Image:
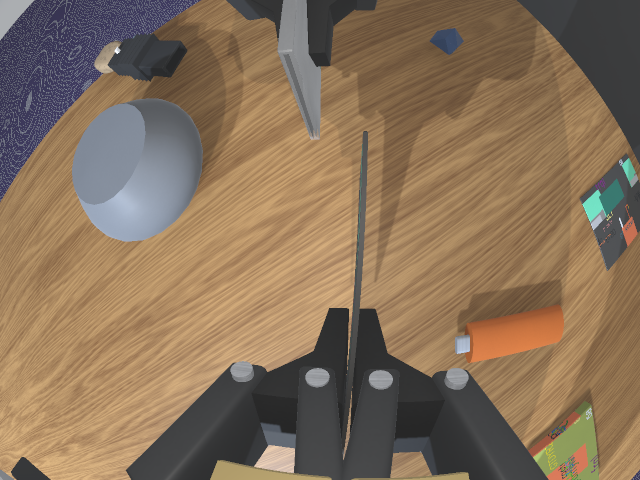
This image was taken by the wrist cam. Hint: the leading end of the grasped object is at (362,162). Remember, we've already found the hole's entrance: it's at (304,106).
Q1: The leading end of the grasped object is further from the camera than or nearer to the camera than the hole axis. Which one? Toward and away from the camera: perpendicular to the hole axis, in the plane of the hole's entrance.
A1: Nearer
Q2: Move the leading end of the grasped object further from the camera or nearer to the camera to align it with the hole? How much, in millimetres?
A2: 8.8 mm further
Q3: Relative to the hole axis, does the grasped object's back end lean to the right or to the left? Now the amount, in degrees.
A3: 2.0° left
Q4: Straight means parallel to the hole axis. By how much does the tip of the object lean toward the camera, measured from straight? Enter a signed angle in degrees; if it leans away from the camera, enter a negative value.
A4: 6.4°
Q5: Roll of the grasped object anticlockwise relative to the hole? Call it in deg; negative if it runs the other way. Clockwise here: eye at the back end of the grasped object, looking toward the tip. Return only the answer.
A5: 0.4
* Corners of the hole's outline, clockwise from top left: (284,56), (289,56), (316,137), (312,137)
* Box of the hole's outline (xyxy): [284, 56, 316, 137]
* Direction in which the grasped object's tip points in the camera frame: [0.05, -1.00, -0.07]
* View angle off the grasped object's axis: 77.6°
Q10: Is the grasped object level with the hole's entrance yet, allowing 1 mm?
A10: No
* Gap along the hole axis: 22.2 mm
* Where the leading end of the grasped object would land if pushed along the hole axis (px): (360,92)
